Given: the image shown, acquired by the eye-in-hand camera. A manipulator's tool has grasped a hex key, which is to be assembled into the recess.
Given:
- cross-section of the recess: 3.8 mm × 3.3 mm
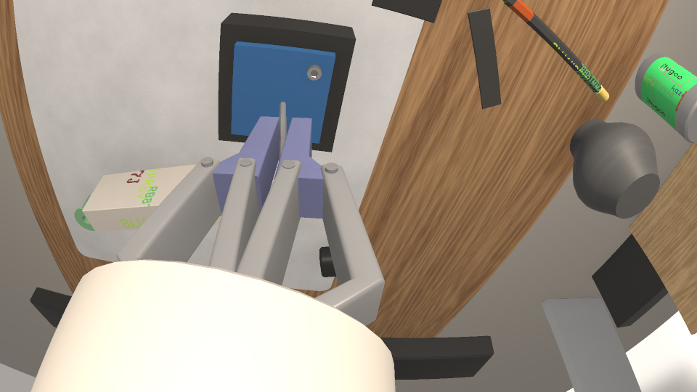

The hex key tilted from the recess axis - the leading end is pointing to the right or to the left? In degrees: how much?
5° left
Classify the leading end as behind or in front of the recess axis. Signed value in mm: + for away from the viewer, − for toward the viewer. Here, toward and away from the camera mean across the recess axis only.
15.7
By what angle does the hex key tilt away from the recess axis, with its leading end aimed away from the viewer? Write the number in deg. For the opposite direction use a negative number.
0
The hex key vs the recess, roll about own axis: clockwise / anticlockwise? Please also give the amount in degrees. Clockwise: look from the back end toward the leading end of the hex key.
Can't tell exactly from this view: probably between 4° clockwise and 38° anticlockwise. I'd look again from closer, or from another side.
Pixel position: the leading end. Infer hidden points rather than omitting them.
(283, 104)
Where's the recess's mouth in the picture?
(314, 73)
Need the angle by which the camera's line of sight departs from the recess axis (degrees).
22
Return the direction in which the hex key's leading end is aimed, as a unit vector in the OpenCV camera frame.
[-0.14, -0.67, 0.73]
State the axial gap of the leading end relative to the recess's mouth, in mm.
9.6
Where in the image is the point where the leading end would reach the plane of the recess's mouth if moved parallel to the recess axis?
(284, 96)
